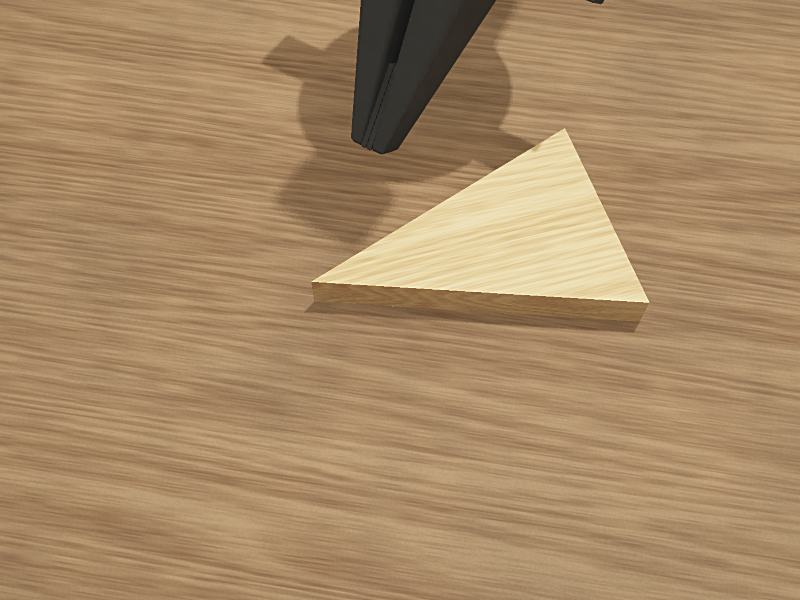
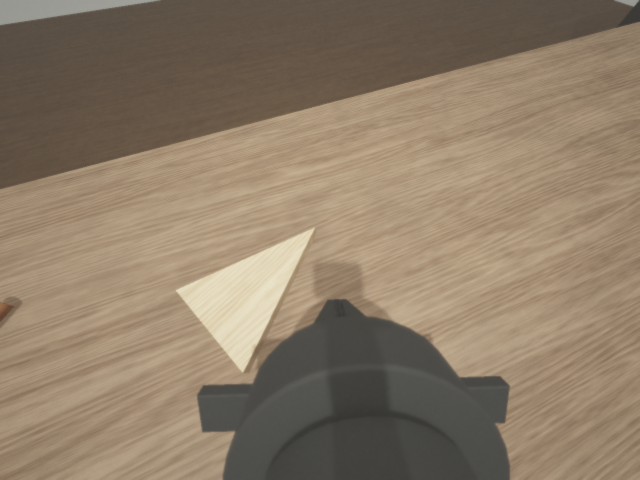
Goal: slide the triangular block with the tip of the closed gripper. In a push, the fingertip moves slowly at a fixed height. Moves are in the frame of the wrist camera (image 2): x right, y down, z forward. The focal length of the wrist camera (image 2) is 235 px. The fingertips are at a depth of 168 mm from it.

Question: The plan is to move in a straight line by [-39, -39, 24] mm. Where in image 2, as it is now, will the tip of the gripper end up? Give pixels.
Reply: [287, 251]

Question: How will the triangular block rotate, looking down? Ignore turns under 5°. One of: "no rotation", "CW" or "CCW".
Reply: CCW

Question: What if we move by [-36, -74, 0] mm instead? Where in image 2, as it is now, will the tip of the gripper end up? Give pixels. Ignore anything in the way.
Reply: [286, 204]

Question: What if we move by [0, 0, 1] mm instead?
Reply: [337, 308]
